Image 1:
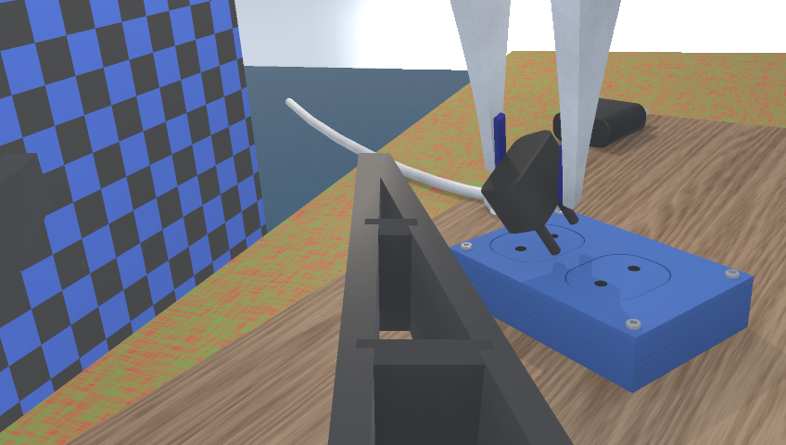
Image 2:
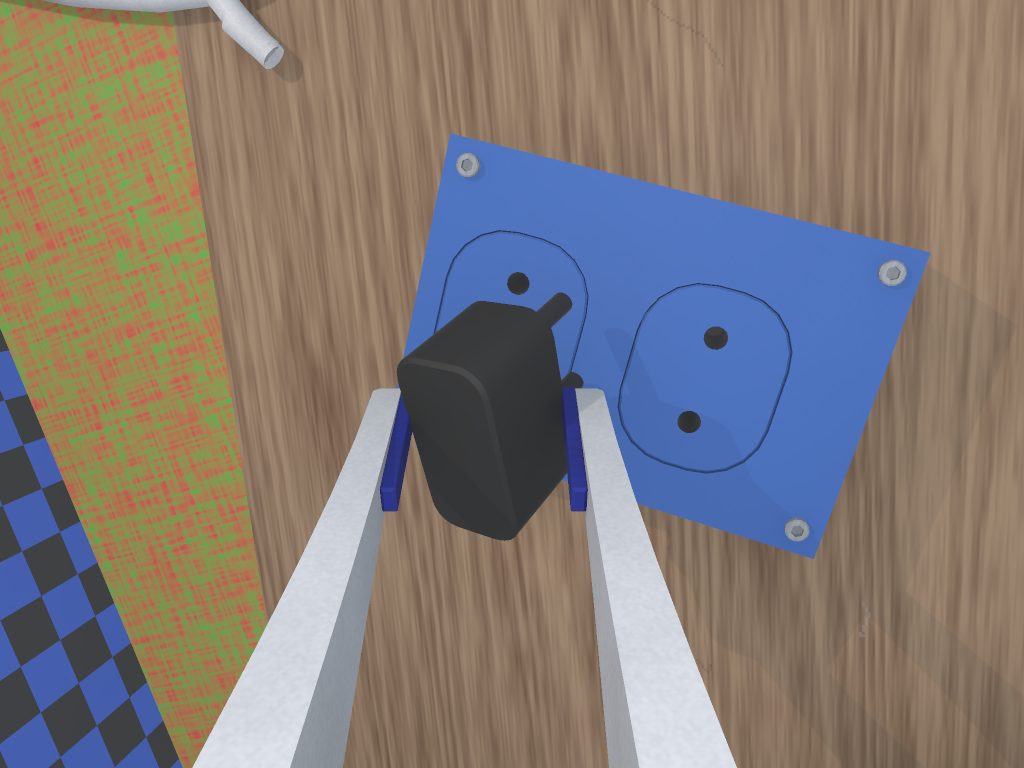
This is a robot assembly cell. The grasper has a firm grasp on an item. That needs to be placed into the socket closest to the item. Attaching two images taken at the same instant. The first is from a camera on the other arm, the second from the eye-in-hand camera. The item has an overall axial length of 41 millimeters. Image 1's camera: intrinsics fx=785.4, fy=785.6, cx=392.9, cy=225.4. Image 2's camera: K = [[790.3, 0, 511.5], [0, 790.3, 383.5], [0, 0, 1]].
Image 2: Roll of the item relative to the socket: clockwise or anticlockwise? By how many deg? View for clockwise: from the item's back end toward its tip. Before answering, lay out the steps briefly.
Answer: Across its tip, its midline runs from (561, 340) to (578, 342)
Matched to the socket, that would run from (561, 337) to (578, 345)
So it's rolled about 15° anticlockwise
=> anticlockwise, 15 deg
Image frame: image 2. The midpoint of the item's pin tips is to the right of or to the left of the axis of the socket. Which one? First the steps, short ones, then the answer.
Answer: Tip at (570, 341), socket at (508, 325)
Gap along the axis ≈ 6.6 mm
Pushed straight in, it lands at (574, 336)
Its miss has a component of 66.8 px to the right
Scale that way ≈ 4.49 px/mm
Offset = 66.8 / 4.49 = 14.9 mm
=> right
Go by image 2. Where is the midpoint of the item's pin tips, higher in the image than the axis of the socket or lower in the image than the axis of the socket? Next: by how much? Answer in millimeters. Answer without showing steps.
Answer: lower, 2.0 mm
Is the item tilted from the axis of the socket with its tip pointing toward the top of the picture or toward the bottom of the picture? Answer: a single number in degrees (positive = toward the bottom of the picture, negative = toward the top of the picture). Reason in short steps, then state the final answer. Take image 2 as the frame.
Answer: Tip at (570, 341)
30 mm back along its center line: (490, 420)
If it were straight, that would be at (544, 369)
The difference has a component of 59.7 px toward the bottom of the picture
At about 5.45 px/mm, that's 59.7 / 5.45 = 11.0 mm
Its back end leans asin(11.0 / 30) = 22° that way, so its tip points toward the top of the picture
=> -22
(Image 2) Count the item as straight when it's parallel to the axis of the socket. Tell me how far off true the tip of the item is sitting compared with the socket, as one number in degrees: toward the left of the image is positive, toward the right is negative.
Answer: -21°
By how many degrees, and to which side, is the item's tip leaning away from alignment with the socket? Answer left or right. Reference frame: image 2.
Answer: 21 degrees, right
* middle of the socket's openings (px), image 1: (537, 242)
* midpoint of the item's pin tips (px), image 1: (565, 237)
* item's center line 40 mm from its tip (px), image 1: (516, 162)
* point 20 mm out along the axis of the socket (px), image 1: (537, 198)
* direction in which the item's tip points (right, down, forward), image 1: [0.56, 0.74, 0.36]
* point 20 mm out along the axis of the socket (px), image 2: (485, 339)
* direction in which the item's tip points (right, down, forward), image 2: [0.54, -0.52, 0.66]
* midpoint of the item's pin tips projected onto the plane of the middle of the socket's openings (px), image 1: (565, 251)
